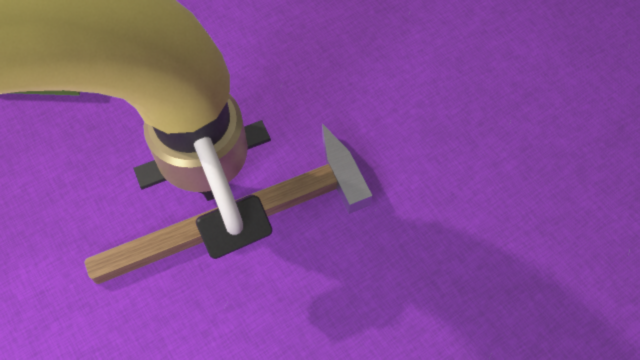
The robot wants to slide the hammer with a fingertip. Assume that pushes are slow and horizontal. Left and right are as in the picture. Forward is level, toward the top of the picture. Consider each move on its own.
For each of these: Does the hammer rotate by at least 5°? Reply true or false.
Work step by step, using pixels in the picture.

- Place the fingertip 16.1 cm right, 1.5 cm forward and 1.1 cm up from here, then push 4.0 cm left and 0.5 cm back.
Center of mass: (325, 180)
Path: (378, 170) to (337, 175)
Looking along the push, its line passes 0.1 cm right of the center of mass.
That leaves almost no lever to turn it.
Answer: false

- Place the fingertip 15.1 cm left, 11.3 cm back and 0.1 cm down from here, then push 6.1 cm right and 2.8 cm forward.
Center of mass: (325, 180)
Path: (41, 301) to (111, 272)
The line of the push goes through the center of mass.
That leaves almost no lever to turn it.
Answer: false
